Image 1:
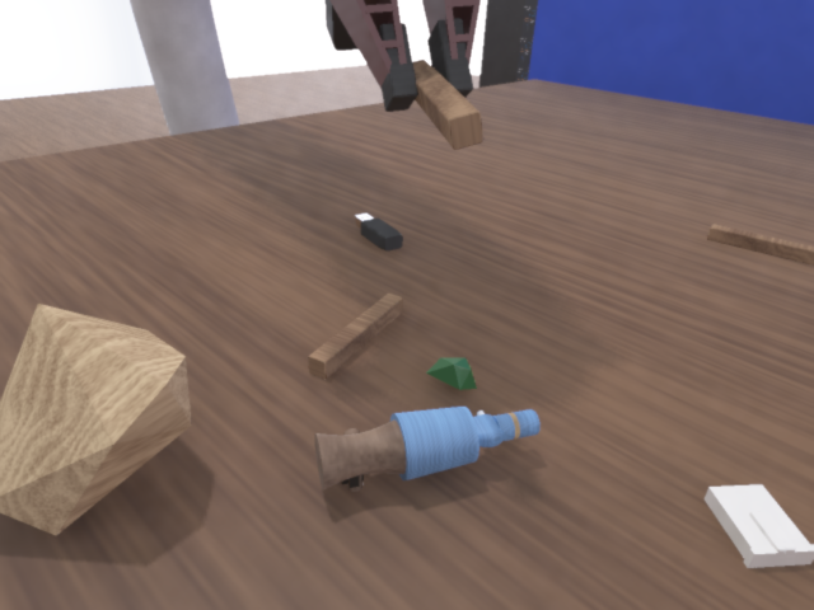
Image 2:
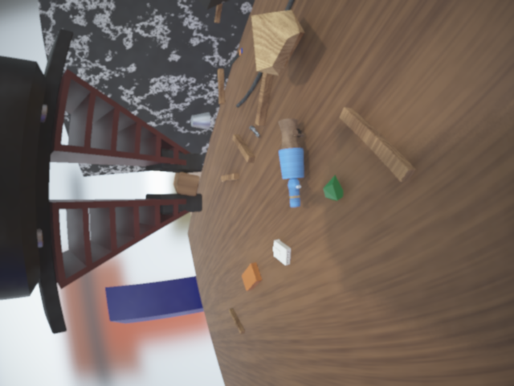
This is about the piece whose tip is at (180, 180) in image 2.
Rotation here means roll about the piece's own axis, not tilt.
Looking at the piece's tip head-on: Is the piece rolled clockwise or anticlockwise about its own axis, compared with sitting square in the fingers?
anticlockwise
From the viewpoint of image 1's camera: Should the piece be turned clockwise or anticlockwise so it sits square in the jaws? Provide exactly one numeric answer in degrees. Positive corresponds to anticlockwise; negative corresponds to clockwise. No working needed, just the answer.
-10
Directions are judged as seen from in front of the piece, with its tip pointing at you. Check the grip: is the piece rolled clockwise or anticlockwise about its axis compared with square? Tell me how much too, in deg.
10° anticlockwise
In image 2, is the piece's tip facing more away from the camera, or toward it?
away
